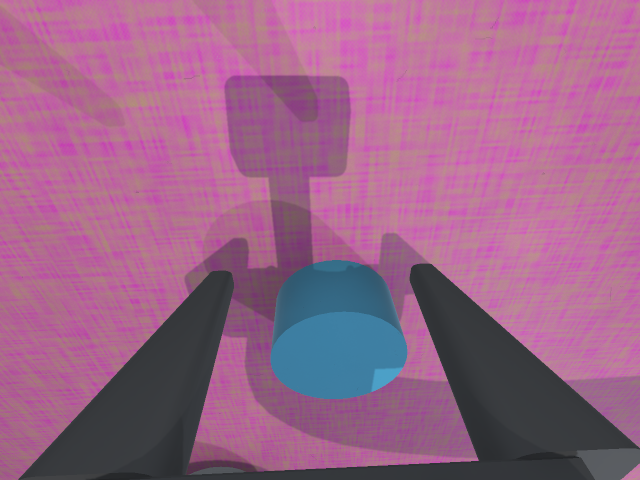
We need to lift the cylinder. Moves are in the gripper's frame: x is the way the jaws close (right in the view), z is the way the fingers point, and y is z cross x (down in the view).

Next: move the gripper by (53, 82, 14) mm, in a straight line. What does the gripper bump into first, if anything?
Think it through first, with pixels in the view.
Path of the gripper's tip: (322, 276) to (425, 377)
Height above the table: 44 mm to 30 mm
After 61 mm, a finger hits the cylinder at (328, 347).
Answer: The cylinder

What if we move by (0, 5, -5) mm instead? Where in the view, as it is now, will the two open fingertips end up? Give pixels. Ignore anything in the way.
(232, 301) and (412, 294)
